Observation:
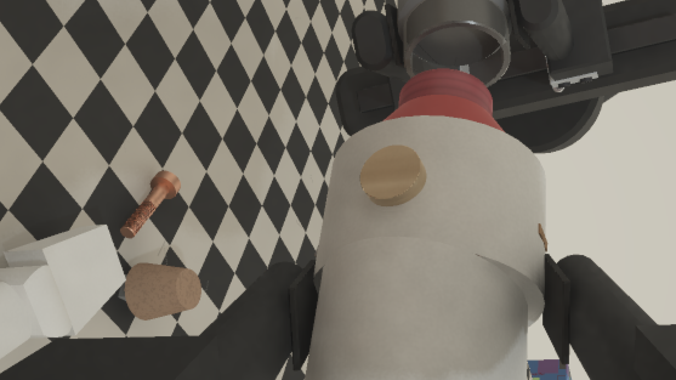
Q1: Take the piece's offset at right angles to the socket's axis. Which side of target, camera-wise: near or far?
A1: Near.
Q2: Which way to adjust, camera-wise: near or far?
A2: Far.
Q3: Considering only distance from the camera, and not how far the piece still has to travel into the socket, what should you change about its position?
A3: Move it farther from the camera
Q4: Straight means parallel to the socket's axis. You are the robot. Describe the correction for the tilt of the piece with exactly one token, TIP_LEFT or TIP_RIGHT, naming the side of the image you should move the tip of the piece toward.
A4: TIP_LEFT
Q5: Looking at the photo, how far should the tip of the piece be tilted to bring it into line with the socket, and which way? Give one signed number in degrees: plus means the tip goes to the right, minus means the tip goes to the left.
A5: -6.1°
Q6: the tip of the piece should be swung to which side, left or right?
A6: left
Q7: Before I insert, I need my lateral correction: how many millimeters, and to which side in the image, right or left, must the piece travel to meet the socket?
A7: 3 mm, right
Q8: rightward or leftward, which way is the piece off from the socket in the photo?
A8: leftward
